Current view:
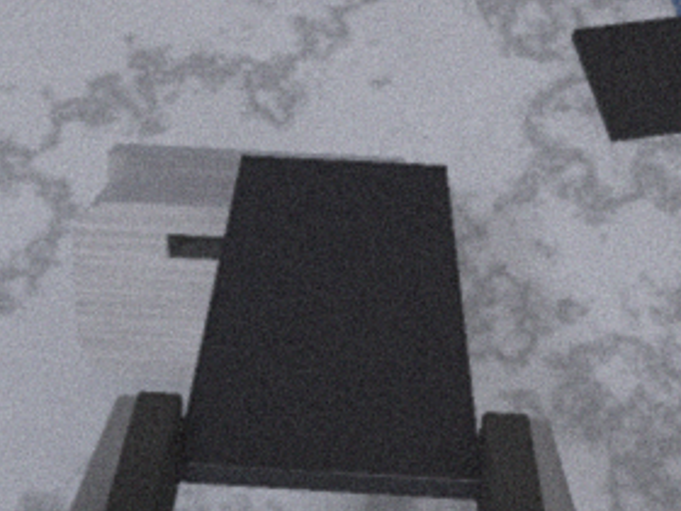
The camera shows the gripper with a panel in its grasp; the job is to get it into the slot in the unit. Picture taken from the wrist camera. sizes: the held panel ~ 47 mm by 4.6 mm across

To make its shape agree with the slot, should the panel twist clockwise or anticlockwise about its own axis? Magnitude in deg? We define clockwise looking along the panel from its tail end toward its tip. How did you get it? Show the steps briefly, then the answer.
Across its tip, its midline runs from (241, 163) to (445, 173)
Matched to the slot, that would run from (241, 163) to (445, 173)
So it's rolled about 0°
=> 0 deg
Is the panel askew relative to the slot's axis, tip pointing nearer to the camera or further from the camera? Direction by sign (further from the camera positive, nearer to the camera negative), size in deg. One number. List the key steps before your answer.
If it were straight, the panel would be seen about 17° from end-on
It's seen about 31° from end-on
Its tail end leans 31 - 17 = 14° further from the camera, so its tip points nearer to the camera
=> -14
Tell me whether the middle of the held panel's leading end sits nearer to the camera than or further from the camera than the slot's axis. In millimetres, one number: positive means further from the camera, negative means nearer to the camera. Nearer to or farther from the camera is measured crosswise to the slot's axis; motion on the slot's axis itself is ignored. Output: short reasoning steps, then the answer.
Tip at (343, 168), slot at (264, 252)
Gap along the axis ≈ 8.9 mm
Pushed straight in, it lands at (344, 157)
Its miss has a component of 106.7 px nearer to the camera
Scale that way ≈ 3.88 px/mm
Offset = 106.7 / 3.88 = 27.5 mm
=> -27.5
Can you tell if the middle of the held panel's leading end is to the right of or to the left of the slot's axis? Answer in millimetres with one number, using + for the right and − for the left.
15.2
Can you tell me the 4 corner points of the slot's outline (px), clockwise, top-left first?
(167, 235), (362, 245), (361, 268), (168, 258)
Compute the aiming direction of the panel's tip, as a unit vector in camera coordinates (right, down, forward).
[0.05, -0.60, 0.80]
